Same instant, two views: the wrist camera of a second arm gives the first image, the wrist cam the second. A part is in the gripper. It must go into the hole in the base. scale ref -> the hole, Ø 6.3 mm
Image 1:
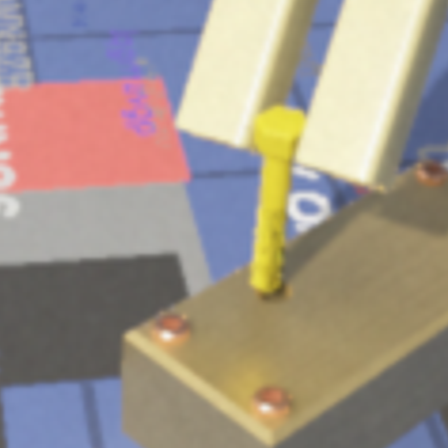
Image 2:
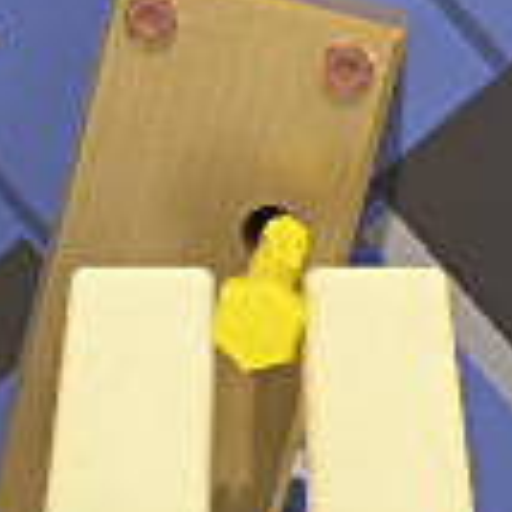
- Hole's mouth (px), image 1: (273, 290)
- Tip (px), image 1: (266, 281)
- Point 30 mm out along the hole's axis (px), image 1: (290, 140)
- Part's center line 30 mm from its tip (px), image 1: (282, 130)
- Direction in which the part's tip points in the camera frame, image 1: [-0.05, 0.73, 0.68]
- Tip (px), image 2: (284, 238)
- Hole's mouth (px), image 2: (269, 233)
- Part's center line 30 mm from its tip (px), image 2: (258, 322)
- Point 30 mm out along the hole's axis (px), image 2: (240, 316)
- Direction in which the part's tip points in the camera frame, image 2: [0.10, -0.05, 0.99]
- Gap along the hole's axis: 1.1 mm
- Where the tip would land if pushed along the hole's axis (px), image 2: (285, 236)
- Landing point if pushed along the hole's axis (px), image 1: (265, 286)
